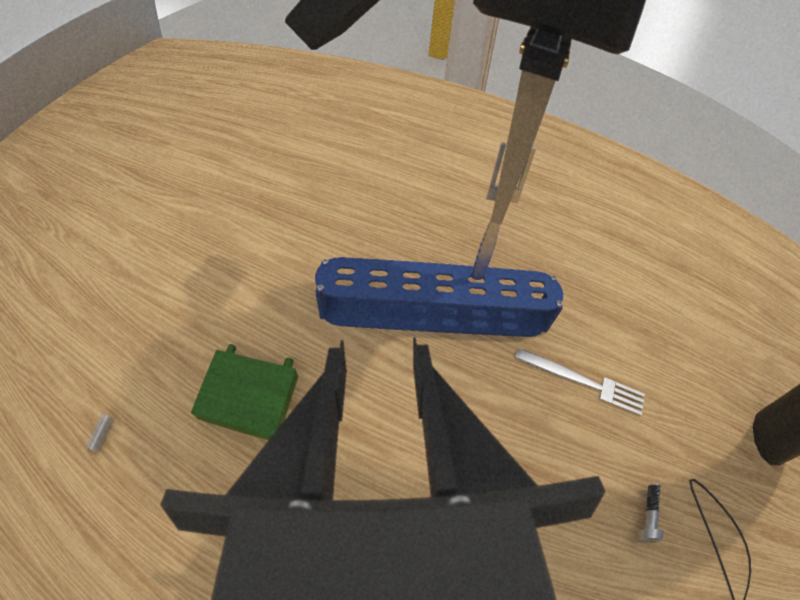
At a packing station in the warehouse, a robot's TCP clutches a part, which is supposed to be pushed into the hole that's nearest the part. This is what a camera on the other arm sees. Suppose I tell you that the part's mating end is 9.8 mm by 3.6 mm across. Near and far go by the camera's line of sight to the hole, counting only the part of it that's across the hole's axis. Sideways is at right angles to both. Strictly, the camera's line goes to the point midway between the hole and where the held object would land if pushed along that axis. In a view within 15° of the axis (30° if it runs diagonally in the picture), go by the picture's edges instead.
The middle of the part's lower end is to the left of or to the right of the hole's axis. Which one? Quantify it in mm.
0 mm
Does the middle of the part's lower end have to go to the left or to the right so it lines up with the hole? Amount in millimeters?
0 mm
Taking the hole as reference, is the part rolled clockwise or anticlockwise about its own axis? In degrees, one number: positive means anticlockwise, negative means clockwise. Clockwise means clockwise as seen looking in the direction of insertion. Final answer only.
0
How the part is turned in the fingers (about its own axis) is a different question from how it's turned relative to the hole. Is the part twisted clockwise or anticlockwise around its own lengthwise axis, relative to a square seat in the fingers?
anticlockwise
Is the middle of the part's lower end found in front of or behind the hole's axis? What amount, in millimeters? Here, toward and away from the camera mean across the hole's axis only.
0 mm
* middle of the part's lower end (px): (476, 278)
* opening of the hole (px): (476, 279)
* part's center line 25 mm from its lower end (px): (484, 254)
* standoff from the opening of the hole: 0 mm
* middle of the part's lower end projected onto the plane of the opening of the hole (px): (476, 278)
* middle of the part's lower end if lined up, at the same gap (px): (476, 278)
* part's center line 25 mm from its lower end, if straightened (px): (484, 254)
